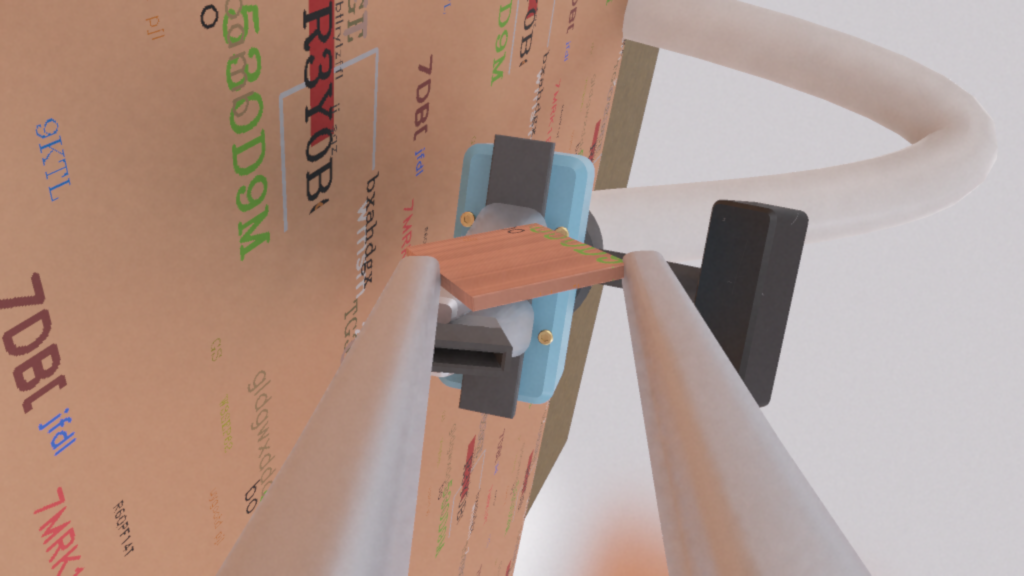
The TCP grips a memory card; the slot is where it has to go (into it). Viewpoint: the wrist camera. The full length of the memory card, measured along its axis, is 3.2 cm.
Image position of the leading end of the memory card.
x=473, y=240

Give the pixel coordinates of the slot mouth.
x=443, y=356

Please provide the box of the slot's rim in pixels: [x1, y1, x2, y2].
[381, 343, 503, 368]

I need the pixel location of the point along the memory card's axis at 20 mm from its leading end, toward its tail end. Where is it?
x=519, y=266

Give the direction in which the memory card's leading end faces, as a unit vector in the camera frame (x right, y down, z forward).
[-0.39, -0.25, 0.89]

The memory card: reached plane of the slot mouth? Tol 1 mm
no

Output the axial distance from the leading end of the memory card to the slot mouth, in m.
0.0245

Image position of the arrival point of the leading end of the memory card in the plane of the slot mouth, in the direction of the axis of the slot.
x=458, y=220

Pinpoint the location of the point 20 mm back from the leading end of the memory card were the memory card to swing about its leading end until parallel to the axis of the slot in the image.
x=489, y=262

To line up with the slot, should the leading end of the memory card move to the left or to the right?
left

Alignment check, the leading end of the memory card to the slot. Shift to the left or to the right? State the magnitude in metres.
0.0036 m left

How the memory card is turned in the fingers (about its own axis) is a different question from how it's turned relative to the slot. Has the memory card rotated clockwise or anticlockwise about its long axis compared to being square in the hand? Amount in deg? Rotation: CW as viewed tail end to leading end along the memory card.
4 deg anticlockwise

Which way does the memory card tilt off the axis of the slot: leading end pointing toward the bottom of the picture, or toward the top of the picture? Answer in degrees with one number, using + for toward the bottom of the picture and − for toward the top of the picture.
-3

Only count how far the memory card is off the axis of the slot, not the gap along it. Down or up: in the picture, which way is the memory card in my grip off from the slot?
up

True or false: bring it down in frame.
True

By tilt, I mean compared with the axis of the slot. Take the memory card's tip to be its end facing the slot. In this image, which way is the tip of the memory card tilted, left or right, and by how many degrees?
Left, 13 degrees

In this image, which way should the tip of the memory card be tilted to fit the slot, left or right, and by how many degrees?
Right, 13 degrees

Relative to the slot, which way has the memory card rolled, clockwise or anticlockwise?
anticlockwise

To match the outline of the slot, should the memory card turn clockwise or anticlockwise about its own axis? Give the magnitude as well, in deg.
14 deg clockwise

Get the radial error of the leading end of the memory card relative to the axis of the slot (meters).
0.0287
